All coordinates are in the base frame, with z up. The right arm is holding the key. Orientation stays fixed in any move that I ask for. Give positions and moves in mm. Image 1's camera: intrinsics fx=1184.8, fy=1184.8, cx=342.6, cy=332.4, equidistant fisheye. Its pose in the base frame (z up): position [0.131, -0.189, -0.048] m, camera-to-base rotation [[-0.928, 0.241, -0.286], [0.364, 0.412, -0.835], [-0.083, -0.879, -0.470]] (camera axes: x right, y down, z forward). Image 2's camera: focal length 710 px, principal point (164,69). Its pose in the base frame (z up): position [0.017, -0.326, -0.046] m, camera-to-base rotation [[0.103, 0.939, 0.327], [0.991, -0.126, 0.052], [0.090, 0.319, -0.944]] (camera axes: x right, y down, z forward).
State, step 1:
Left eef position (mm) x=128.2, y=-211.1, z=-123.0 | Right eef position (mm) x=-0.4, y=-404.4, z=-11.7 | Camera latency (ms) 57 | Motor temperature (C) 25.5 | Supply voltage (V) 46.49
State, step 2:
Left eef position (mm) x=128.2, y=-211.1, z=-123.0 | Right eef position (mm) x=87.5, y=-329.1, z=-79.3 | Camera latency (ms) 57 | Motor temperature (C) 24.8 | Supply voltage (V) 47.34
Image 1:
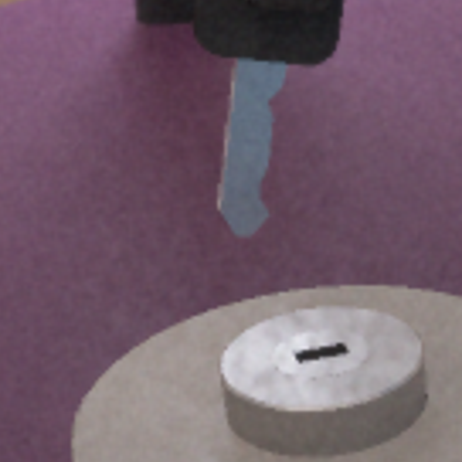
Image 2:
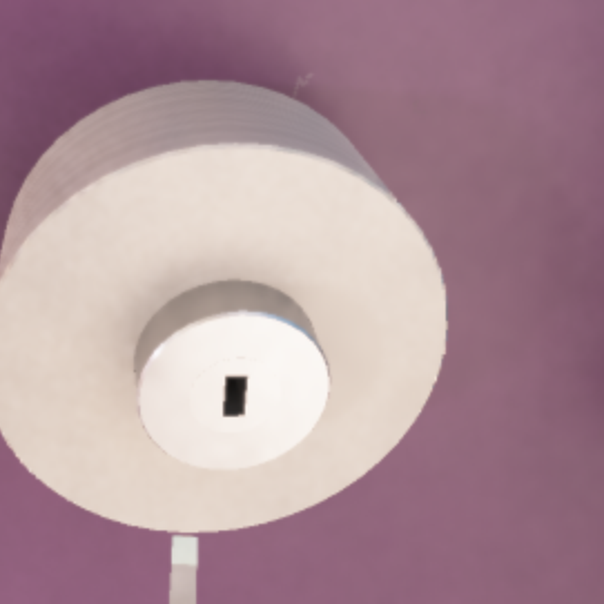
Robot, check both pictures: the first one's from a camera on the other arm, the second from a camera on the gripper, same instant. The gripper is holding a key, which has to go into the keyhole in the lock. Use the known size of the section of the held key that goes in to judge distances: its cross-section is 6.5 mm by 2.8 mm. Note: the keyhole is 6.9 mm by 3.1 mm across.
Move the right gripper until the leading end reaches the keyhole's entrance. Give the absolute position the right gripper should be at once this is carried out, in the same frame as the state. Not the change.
x=81.4, y=-319.9, z=-94.2
